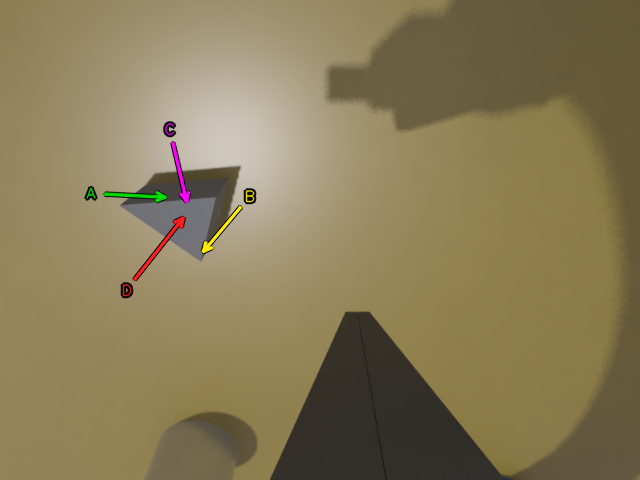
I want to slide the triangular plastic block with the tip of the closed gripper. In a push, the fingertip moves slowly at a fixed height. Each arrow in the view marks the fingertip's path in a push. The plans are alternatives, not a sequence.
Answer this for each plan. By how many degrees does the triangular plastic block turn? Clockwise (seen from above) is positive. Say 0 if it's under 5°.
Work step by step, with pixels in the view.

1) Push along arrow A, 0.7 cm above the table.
Center of mass: [188, 210]
Path: [105, 194] to [164, 197]
Looking along the push, its line passes 0.3 cm left of the center of mass.
The fingertip meets that side 52° from head-on, so it slides along it, and the force ends up left of the center of mass.
That turns it clockwise.
Answer: 15

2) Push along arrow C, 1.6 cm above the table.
Center of mass: [188, 210]
Path: [172, 143] to [186, 201]
The line of the push goes through the center of mass.
That leaves almost no lever to turn it.
Answer: 0
